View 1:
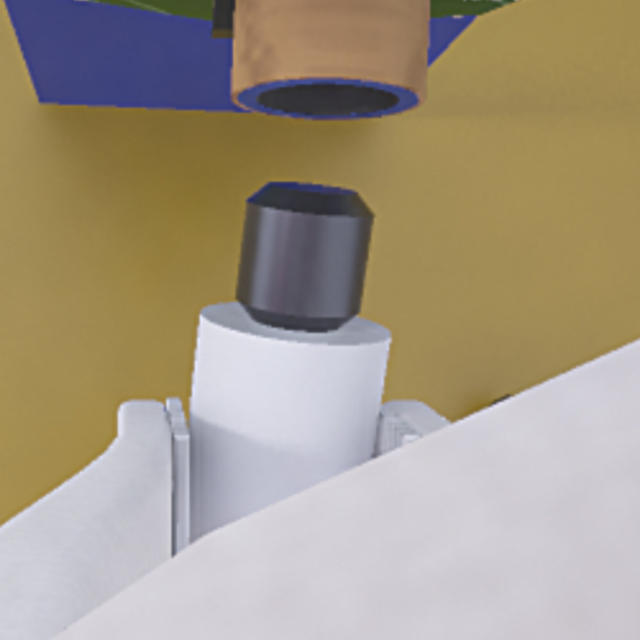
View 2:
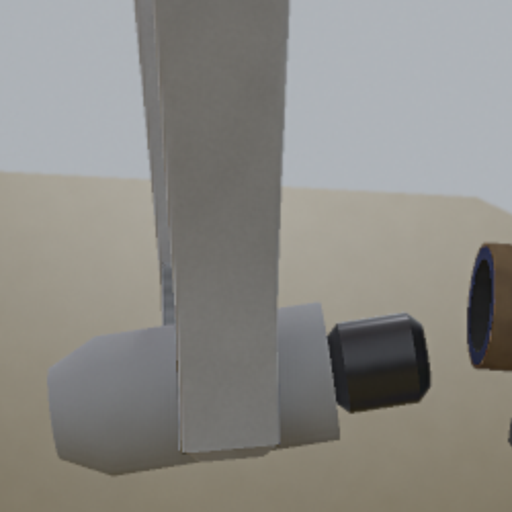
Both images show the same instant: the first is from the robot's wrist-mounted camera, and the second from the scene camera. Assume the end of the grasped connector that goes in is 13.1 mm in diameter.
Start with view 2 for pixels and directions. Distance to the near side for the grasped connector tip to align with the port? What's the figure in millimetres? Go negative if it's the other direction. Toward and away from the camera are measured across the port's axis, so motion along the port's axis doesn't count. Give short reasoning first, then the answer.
View 2: tip at (426, 355), port at (480, 305)
View 1: tip at (312, 187), port at (327, 100)
Let g be the gap along the axis, d the offset away from view 2's camera, and s the offset downward in view 2
s ≈ 7.7 mm
In view 2 it looks 7.3 mm out along the axis: 0.98 g + 0.22 d = 7.3
In view 1 it looks -1.1 mm across the axis (right is positive): -1.0 d + 0.09 s = -1.1
Solving: g = 7.0 mm, d = 1.8 mm
Final answer: +1.8

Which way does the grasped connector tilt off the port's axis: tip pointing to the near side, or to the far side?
Near side

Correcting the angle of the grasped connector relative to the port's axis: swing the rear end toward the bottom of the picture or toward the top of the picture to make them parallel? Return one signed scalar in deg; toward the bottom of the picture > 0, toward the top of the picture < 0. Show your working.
Tip at (426, 355)
50 mm back along its center line: (78, 409)
If it were straight, that would be at (76, 327)
The difference has a component of 83.4 px toward the bottom of the picture
At about 7.22 px/mm, that's 83.4 / 7.22 = 11.6 mm
Its rear end leans asin(11.6 / 50) = 13° that way, so its tip points toward the top of the picture
Final answer: -13
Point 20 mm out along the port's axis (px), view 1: (317, 310)
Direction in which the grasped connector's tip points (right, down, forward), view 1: [0.09, -0.96, -0.26]
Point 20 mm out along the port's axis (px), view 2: (344, 293)
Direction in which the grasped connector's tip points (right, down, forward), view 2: [0.99, -0.14, 0.10]
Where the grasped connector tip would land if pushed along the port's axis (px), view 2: (474, 359)
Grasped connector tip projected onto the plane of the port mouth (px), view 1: (315, 117)

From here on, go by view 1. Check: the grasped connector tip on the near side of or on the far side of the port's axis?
Far side

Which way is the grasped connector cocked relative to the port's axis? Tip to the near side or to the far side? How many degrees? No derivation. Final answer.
14° to the near side

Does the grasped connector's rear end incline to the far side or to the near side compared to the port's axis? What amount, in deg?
14° to the far side
